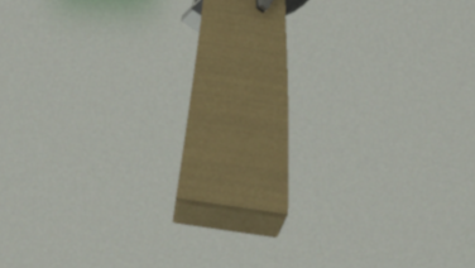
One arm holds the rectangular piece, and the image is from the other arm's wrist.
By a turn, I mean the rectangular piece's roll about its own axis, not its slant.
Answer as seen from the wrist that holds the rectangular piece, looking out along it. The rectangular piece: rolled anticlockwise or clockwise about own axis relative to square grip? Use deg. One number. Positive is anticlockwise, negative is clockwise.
-32
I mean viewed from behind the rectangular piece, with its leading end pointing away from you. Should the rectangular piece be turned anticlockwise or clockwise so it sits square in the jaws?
anticlockwise
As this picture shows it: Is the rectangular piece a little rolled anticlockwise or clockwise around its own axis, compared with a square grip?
anticlockwise
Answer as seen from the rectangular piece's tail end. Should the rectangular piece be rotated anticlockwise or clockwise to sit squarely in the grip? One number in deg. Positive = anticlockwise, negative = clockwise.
32
